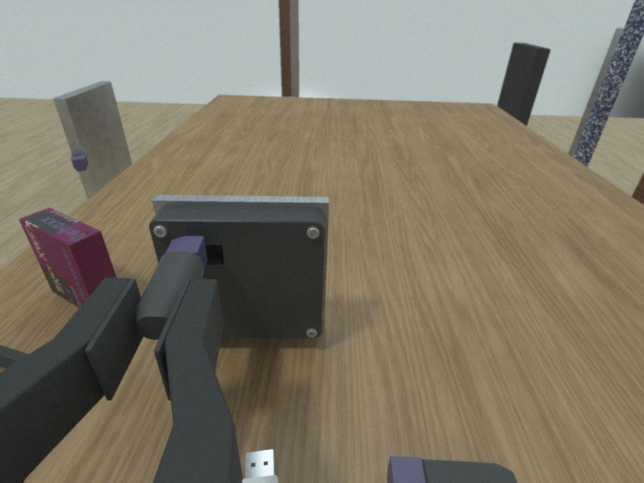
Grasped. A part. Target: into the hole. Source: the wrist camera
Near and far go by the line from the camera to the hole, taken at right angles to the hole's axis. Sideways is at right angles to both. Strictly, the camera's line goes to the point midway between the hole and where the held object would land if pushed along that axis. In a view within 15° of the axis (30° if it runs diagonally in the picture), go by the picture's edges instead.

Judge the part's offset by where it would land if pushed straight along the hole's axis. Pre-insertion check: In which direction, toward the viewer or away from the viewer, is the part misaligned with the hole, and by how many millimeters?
Toward the viewer, 5.6 mm
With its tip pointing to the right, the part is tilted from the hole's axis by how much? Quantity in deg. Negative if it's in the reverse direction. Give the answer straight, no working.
-2.2
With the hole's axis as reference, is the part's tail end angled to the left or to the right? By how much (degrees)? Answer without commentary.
2.2° right
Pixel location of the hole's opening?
(208, 257)
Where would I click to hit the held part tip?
(190, 248)
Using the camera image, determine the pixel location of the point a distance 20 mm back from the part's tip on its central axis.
(178, 275)
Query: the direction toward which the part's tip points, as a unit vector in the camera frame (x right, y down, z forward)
[-0.05, -0.55, 0.83]
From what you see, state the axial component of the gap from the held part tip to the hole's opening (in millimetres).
6.0
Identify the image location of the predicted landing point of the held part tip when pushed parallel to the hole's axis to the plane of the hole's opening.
(193, 241)
